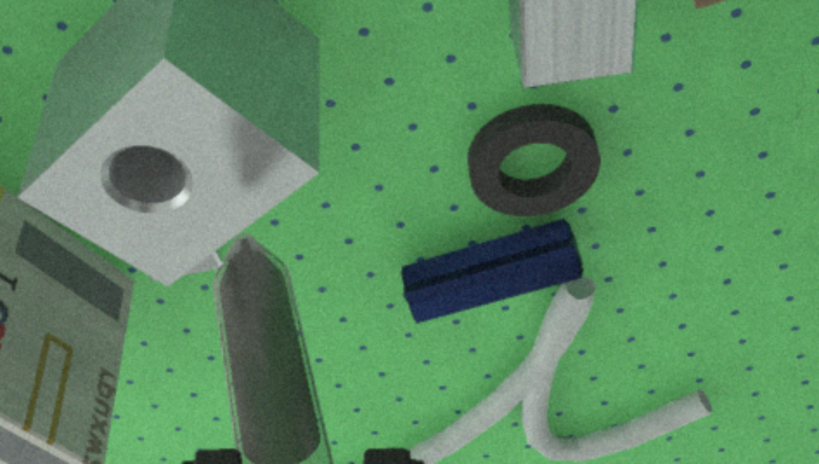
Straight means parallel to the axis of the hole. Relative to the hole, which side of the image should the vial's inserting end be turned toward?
Right

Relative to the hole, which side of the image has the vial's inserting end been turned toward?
Left

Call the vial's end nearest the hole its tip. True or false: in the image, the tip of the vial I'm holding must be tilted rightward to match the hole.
True

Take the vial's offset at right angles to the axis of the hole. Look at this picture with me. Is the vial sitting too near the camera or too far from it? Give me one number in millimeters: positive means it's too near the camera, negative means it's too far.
-3.8 mm

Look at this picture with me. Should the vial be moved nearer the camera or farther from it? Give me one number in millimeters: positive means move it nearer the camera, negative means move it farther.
+3.8 mm

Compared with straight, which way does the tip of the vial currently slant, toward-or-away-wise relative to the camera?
Away from the camera

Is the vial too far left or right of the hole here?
right

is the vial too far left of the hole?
no
